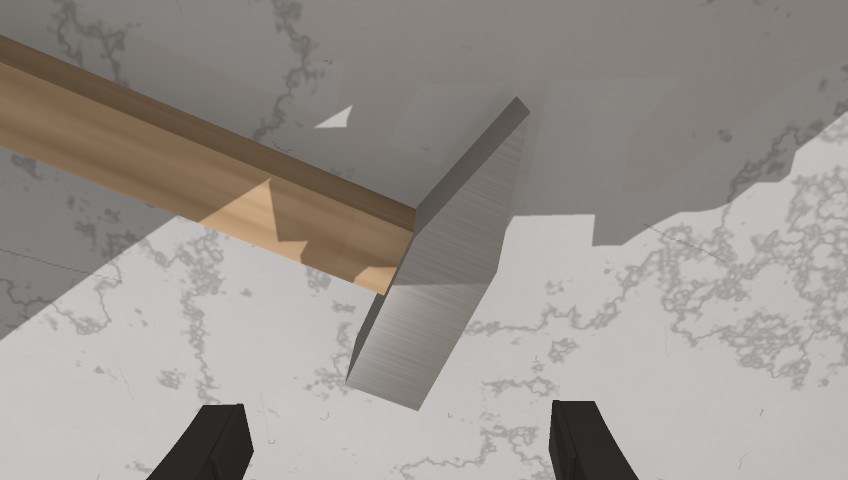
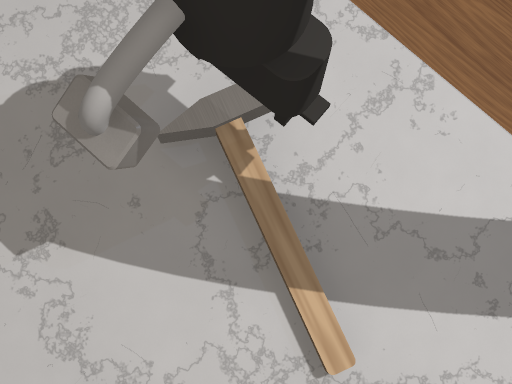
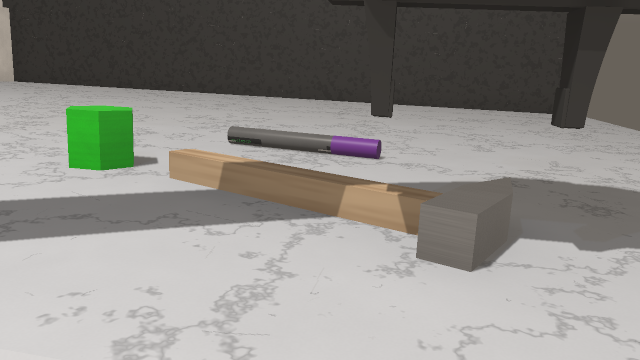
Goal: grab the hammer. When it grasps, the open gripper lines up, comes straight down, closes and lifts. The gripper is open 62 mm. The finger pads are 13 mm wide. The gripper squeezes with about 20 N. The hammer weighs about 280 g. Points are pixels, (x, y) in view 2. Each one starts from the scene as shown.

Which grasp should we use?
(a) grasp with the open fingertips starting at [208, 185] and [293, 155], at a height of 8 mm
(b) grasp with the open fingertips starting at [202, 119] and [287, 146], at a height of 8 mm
(a)

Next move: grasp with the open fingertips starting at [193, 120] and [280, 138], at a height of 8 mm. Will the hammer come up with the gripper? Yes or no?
No

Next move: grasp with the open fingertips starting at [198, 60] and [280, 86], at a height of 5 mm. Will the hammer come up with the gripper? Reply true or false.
false
